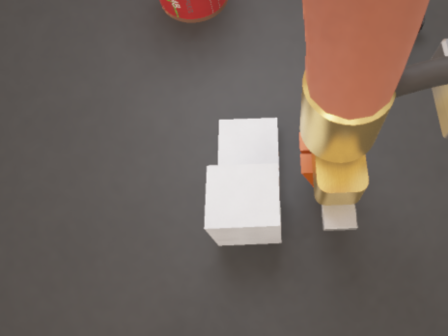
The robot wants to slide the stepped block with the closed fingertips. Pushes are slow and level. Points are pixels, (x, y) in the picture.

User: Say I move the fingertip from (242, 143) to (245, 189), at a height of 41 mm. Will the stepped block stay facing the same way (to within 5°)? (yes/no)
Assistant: yes
